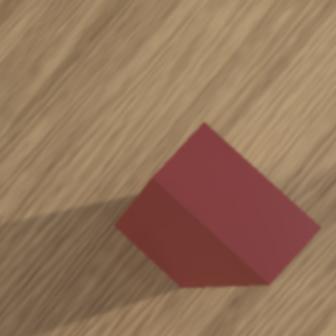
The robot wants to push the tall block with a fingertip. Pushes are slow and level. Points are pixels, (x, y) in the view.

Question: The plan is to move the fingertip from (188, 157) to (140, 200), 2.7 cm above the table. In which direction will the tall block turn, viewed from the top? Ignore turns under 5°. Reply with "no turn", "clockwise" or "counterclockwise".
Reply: counterclockwise
